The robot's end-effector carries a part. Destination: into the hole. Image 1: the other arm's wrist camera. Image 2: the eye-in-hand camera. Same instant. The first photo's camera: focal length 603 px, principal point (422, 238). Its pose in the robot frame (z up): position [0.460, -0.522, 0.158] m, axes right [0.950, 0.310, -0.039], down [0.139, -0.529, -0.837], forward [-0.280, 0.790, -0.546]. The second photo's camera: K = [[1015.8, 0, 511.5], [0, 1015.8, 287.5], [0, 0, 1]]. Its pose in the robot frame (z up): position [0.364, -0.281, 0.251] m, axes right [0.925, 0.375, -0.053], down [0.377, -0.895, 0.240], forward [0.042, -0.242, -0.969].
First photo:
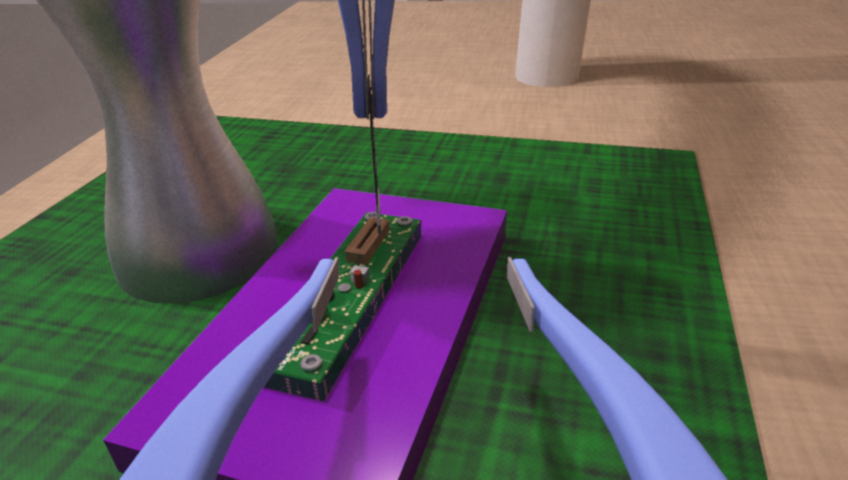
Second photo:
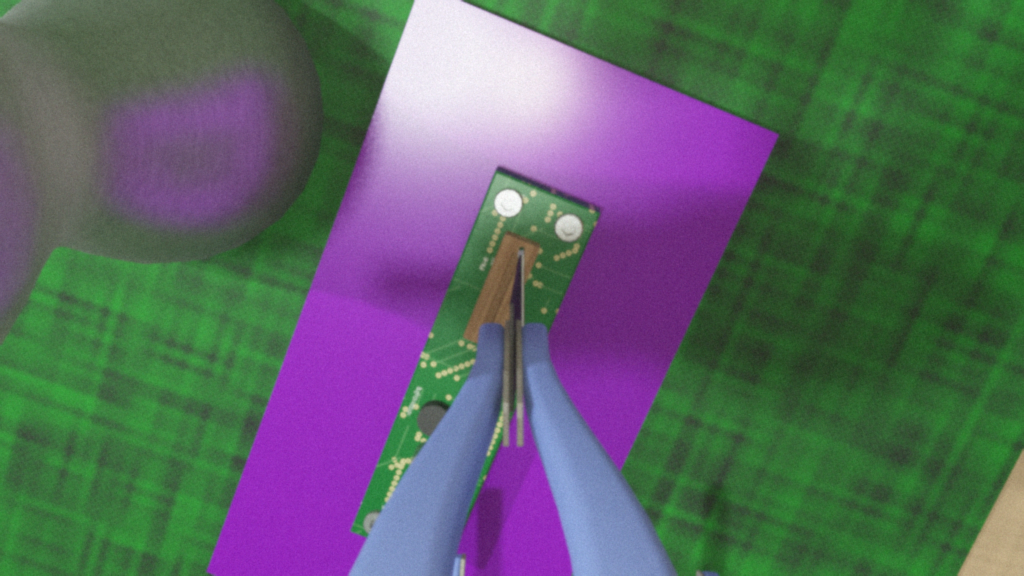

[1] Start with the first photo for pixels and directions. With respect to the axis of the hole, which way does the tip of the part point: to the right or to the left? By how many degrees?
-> Left, 1°
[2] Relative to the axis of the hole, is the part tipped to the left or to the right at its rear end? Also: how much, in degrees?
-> Right, 1°
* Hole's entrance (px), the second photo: (500, 293)
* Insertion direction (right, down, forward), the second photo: [0.05, -0.24, 0.97]
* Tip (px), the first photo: (379, 221)
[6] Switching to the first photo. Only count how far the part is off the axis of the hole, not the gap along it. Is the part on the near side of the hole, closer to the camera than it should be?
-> No
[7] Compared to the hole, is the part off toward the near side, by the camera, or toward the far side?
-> Toward the far side, 1.9 mm.
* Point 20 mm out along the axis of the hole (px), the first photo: (363, 190)
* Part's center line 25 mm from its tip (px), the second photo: (517, 315)
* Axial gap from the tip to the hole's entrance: 4.3 mm
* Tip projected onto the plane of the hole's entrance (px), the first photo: (380, 231)
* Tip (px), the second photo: (521, 289)
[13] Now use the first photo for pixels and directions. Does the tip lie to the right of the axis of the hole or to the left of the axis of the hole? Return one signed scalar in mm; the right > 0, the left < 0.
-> 5.0
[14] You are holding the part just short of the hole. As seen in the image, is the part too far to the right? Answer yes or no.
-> Yes
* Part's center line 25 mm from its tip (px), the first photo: (374, 163)
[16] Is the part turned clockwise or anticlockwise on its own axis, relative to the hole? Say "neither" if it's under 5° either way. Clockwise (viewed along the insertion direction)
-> Anticlockwise
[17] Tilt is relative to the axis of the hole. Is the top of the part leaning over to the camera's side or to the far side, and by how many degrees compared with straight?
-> To the far side, 2 degrees.
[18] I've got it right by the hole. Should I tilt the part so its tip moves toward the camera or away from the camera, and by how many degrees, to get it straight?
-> Tip away from the camera, 2°
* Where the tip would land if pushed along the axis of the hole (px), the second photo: (522, 284)
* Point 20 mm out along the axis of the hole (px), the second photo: (494, 317)
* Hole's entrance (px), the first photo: (367, 234)
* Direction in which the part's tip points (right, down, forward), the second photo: [0.04, -0.21, 0.98]
